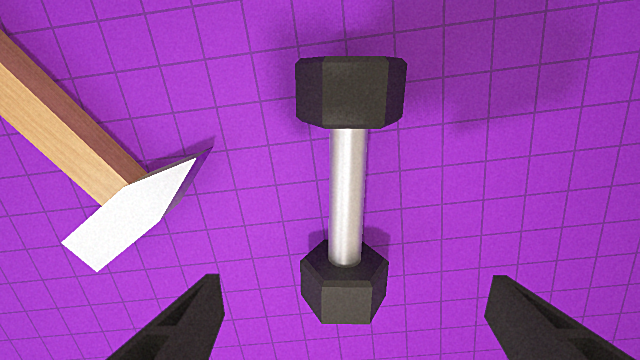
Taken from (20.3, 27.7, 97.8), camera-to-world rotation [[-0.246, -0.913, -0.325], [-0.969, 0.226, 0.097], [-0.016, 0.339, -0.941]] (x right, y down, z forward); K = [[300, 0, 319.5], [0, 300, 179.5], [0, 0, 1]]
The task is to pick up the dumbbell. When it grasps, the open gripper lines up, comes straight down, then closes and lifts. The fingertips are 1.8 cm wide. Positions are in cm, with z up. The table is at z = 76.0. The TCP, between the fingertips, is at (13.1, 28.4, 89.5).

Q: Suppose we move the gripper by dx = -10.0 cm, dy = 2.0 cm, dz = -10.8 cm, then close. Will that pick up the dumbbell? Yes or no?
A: No

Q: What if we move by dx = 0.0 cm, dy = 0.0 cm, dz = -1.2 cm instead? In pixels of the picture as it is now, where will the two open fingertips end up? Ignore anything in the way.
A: (232, 272) and (472, 273)

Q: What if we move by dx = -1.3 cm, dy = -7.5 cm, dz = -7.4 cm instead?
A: (396, 196) and (559, 197)
